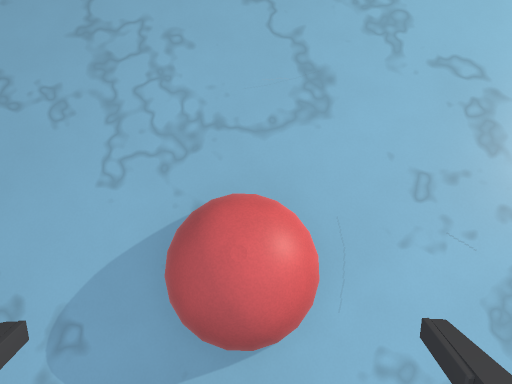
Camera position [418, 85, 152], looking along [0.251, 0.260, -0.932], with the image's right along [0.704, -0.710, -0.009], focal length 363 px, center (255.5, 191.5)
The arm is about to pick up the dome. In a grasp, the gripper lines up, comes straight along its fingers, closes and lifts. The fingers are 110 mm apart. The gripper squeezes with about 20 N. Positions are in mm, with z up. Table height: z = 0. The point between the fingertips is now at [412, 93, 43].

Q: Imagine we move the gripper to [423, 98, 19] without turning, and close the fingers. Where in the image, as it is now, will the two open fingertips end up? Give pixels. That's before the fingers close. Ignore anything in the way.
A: [89, 296] and [400, 294]

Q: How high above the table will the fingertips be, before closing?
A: 19 mm

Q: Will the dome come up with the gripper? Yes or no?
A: No
